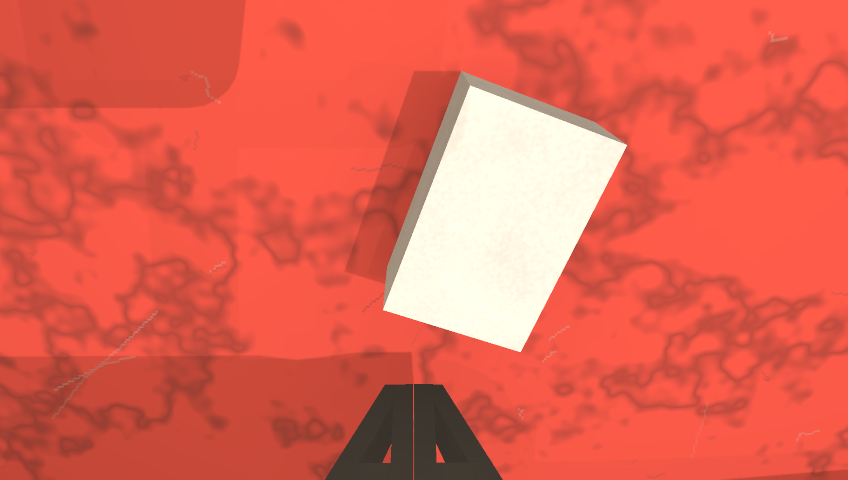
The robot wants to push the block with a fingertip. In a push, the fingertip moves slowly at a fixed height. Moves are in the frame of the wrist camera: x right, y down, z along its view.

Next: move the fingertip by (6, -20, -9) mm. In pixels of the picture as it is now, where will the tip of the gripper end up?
(450, 294)

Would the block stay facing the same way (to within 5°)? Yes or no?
Yes
